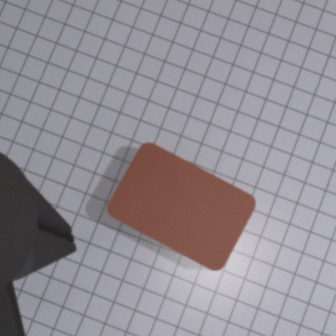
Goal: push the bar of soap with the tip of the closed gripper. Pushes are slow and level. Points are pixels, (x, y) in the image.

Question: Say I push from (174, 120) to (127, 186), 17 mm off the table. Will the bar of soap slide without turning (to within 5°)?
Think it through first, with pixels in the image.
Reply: In the image, it goes mostly down.
The center of mass is at (183, 208).
The push's line passes left of the center of mass.
Pushing down, left of the center of mass, turns it counterclockwise.
Answer: No.
